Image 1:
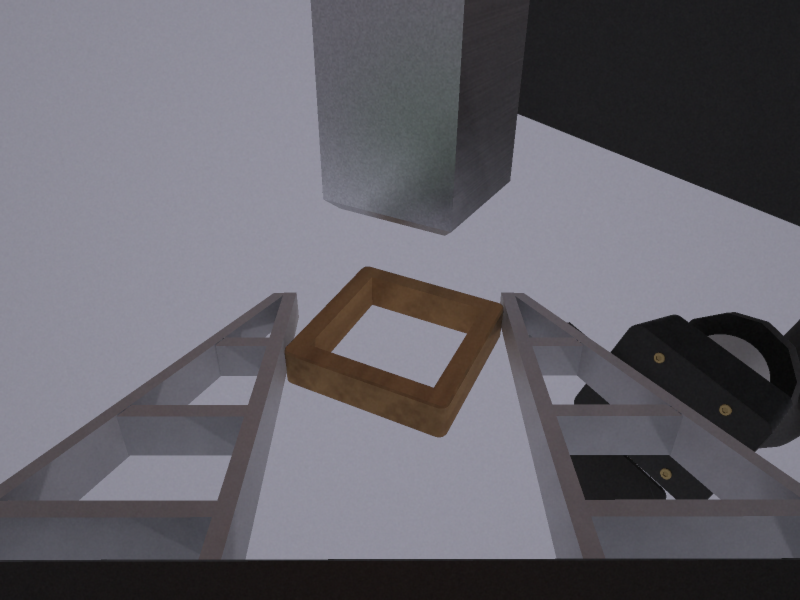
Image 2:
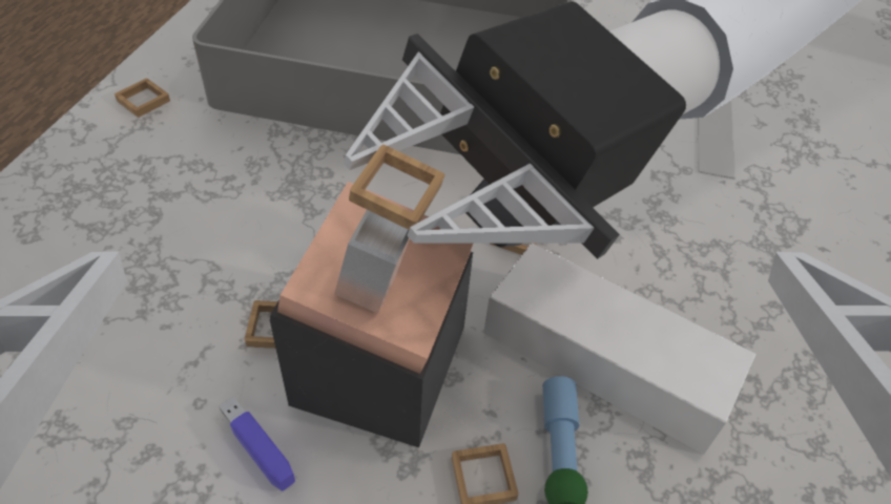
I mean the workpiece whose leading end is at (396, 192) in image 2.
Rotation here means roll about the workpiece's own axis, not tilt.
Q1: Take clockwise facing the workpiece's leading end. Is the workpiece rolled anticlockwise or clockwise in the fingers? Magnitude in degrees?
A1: clockwise, 26 deg

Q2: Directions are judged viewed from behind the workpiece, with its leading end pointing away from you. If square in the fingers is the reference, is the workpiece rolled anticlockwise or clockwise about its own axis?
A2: anticlockwise
